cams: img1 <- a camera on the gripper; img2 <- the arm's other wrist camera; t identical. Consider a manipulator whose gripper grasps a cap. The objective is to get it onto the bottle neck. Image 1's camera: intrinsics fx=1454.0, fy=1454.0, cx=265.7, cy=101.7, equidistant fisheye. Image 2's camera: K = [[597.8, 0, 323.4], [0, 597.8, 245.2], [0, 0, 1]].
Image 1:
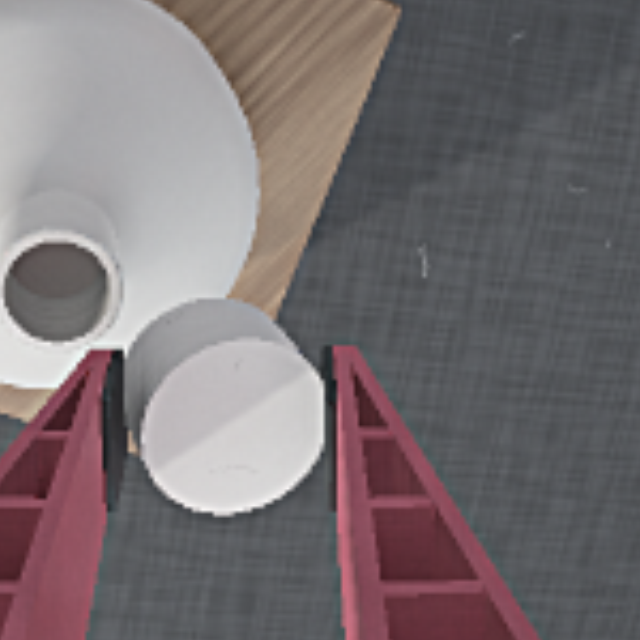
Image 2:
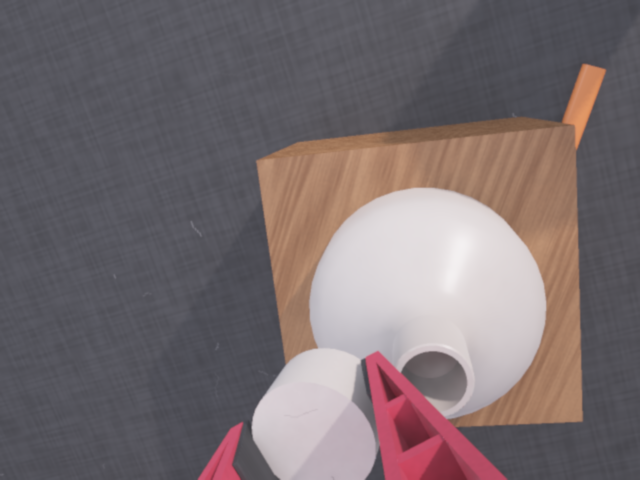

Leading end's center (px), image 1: (205, 381)
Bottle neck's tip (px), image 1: (57, 292)
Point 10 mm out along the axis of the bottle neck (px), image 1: (58, 322)
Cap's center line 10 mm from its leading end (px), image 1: (229, 418)
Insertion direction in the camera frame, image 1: [-0.15, -0.23, 0.96]
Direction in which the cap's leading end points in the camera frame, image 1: [-0.30, -0.24, 0.92]
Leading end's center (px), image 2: (331, 400)
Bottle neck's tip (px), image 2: (433, 382)
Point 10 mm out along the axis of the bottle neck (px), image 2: (436, 407)
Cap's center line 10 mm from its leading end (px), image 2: (316, 430)
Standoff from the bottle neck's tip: 9 mm
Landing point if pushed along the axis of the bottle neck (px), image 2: (336, 378)
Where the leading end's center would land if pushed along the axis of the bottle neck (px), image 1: (197, 352)

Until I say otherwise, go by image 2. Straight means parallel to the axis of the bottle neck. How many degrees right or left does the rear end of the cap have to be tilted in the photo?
9° right.

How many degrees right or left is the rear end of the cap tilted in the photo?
9° left.

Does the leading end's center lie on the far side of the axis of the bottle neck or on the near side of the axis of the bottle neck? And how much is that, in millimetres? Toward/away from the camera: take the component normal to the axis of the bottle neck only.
1 mm to the far side

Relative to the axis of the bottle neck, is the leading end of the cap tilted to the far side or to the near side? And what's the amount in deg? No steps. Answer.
3 deg to the near side
